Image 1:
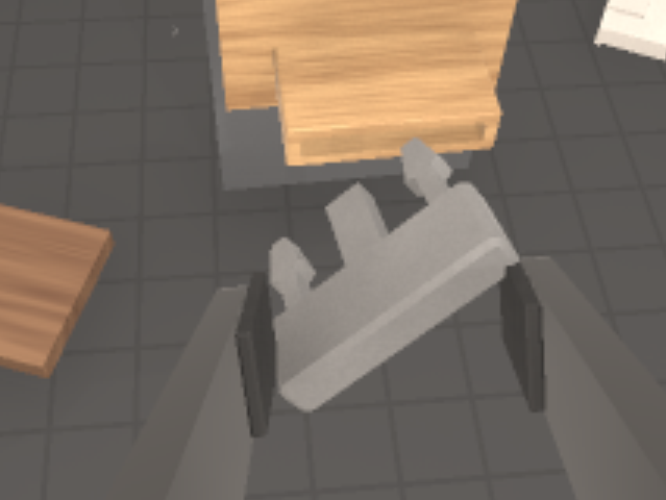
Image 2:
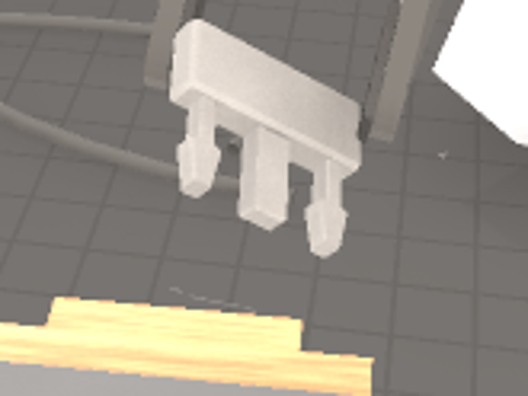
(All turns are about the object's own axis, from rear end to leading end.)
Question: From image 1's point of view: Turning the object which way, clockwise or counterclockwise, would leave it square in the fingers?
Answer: clockwise
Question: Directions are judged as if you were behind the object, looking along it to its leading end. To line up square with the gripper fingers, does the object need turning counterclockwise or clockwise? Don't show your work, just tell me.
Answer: clockwise
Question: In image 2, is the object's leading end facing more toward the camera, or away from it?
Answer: toward
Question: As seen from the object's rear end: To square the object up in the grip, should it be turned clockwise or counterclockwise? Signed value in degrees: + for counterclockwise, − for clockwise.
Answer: -31.2
